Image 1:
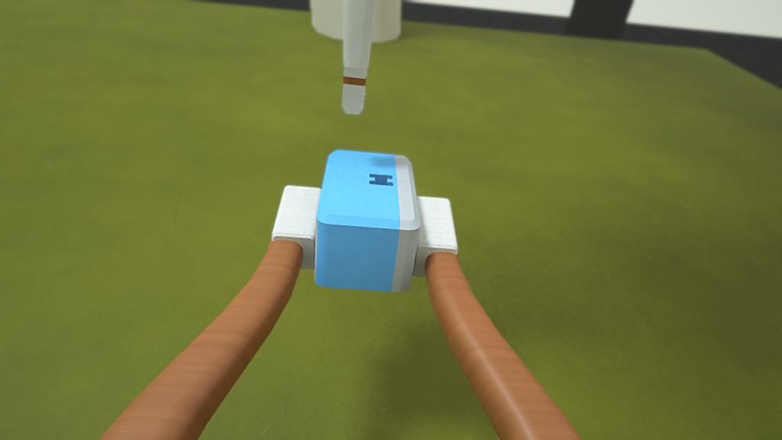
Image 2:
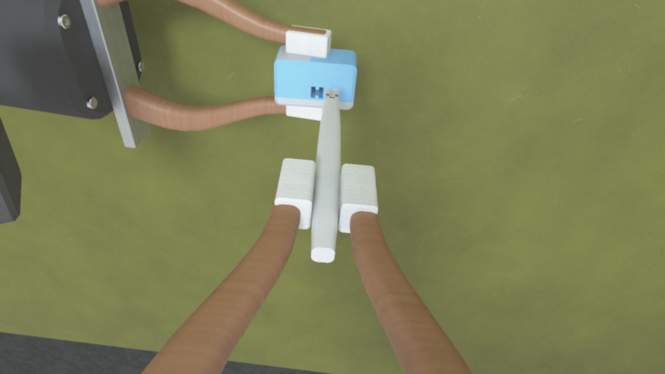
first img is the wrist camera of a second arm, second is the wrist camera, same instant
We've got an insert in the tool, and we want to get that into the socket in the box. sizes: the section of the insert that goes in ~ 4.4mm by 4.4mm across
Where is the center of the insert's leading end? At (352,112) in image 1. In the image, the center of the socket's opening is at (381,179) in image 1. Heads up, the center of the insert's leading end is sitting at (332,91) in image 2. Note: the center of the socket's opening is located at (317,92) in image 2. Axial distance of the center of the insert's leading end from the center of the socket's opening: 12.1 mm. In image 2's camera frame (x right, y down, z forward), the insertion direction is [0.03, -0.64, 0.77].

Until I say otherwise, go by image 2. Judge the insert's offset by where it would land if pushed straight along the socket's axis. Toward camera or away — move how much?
7 mm away from the camera.

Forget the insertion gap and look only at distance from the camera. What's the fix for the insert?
Move it away from the camera.

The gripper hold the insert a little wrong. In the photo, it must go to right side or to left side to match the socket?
Left side

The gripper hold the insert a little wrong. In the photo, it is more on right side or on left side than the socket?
Right side

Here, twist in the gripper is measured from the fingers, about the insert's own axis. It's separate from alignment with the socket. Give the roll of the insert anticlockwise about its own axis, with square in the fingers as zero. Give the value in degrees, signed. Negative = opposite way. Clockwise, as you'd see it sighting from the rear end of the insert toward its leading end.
0
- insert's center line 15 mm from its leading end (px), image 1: (357,37)
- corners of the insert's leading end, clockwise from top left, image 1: (346,109), (359,110), (358,114), (345,113)
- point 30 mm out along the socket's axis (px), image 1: (397,30)
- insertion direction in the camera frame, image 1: [-0.11, 0.85, 0.51]
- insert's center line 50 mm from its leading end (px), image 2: (327,175)
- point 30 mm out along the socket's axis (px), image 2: (312,132)
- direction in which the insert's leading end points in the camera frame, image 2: [0.03, -0.64, 0.77]
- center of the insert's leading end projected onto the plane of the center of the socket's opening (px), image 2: (332,77)
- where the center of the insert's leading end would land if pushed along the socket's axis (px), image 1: (349,164)

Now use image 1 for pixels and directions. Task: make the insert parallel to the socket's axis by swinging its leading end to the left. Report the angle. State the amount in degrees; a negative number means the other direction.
0
